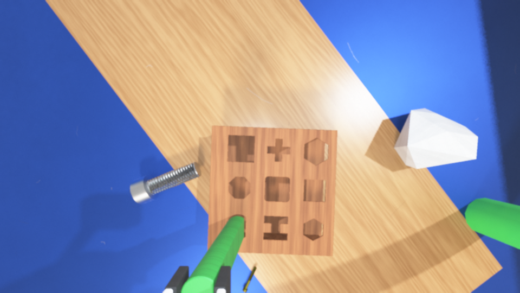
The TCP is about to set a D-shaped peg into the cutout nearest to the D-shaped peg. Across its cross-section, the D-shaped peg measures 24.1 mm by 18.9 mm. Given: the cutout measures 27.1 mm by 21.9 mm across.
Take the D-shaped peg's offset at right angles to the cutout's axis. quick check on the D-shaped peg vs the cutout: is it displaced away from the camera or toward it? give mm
toward the camera, 2 mm
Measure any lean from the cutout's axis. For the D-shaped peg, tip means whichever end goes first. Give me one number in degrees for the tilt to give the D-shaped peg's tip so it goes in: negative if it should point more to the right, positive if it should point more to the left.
+5°
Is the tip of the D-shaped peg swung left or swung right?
It's swung right.
